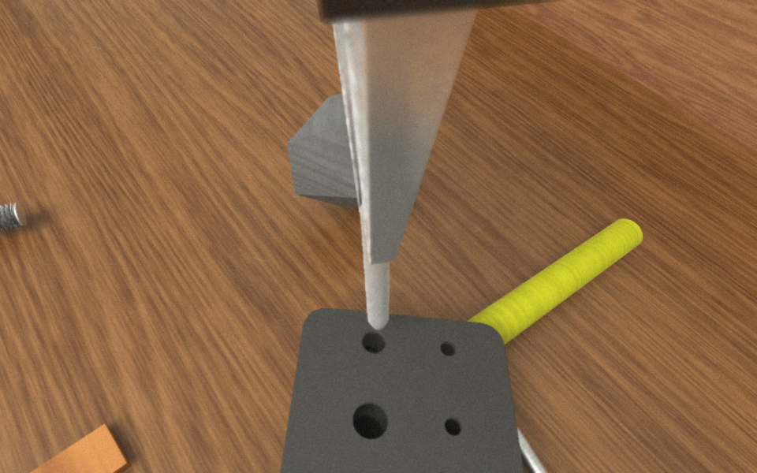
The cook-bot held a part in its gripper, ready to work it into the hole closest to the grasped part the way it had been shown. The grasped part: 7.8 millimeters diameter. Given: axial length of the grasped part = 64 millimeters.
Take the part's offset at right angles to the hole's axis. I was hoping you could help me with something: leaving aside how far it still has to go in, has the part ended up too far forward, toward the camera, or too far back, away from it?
back

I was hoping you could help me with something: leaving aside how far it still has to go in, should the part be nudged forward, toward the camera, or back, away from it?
forward

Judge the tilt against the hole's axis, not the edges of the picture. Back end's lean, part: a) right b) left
b
